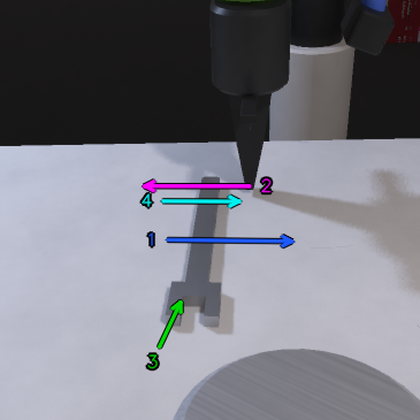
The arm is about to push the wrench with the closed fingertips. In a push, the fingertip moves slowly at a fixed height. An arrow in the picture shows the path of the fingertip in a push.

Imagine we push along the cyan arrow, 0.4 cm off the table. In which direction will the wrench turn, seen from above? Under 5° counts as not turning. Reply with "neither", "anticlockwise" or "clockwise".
clockwise
